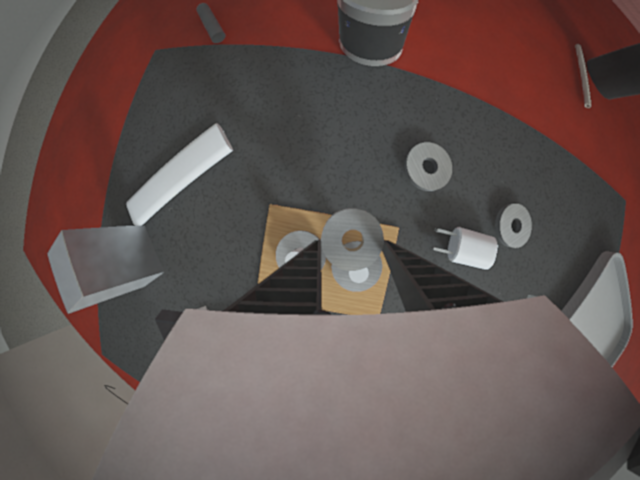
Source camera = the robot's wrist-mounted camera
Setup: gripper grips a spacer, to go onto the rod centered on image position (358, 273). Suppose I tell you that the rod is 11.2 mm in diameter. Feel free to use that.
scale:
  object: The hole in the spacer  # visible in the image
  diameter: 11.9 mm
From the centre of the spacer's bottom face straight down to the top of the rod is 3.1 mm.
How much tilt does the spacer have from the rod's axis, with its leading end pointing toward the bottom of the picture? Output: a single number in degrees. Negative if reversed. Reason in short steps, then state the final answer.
Leading end at (351, 238)
10 mm back along its center line: (353, 241)
If it were straight, that would be at (352, 239)
The difference has a component of 2.0 px toward the bottom of the picture
At about 1.93 px/mm, that's 2.0 / 1.93 = 1.0 mm
Its tail end leans asin(1.0 / 10) = 6° that way, so its leading end points toward the top of the picture
Answer: -6
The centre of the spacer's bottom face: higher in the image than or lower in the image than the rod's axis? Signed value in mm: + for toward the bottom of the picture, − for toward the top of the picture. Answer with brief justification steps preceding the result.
Leading end at (351, 238), rod at (358, 273)
Gap along the axis ≈ 3.1 mm
Pushed straight on, it lands at (351, 237)
Its miss has a component of 35.7 px toward the top of the picture
Scale that way ≈ 1.73 px/mm
Offset = 35.7 / 1.73 = 20.6 mm
Answer: -20.6
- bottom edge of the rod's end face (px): (358, 282)
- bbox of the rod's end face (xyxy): [349, 263, 368, 282]
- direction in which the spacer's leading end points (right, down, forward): [0.03, -0.18, 0.98]
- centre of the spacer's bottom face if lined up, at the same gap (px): (359, 274)
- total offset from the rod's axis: 21.1 mm
